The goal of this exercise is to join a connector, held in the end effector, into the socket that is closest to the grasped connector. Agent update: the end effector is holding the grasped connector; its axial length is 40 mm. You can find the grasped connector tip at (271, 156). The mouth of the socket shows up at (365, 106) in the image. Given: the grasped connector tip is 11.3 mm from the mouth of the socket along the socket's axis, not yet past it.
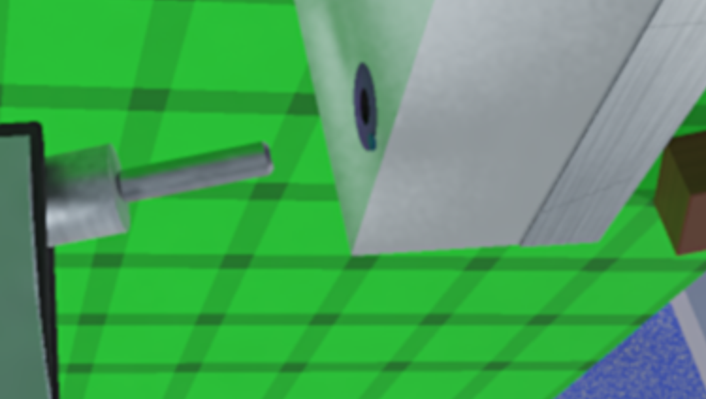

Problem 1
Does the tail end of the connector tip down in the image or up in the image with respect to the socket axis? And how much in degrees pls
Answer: Down, 8 deg
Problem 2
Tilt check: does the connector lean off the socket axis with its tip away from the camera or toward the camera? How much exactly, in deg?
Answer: Toward, 10 deg
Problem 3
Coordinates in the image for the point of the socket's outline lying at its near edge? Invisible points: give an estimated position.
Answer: (369, 106)
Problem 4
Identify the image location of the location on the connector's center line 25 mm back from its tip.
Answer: (61, 198)
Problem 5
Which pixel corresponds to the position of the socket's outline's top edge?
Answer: (363, 87)
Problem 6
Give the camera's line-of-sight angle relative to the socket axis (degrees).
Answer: 76 deg
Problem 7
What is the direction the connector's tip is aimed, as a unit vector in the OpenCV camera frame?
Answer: [0.97, -0.20, -0.16]
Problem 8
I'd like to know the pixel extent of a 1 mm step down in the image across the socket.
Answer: 8.7
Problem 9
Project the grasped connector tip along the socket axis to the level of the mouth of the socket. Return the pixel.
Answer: (369, 150)
